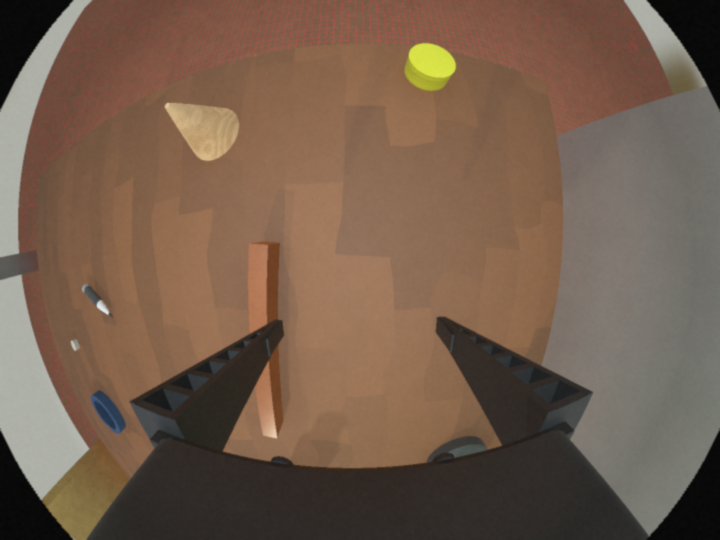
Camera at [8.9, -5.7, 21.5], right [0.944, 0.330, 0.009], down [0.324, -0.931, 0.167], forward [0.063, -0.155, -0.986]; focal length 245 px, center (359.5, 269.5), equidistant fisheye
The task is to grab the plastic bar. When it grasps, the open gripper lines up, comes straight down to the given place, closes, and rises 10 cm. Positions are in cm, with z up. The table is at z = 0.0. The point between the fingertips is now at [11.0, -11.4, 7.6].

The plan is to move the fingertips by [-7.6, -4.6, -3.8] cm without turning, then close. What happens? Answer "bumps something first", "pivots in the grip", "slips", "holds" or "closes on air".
closes on air

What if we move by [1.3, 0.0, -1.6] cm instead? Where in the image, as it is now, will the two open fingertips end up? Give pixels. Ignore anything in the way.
[306, 324] and [444, 320]

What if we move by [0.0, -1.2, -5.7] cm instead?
[298, 314] and [410, 312]

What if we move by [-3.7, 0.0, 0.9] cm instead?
[226, 311] and [383, 312]

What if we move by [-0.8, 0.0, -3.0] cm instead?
[284, 308] and [414, 306]
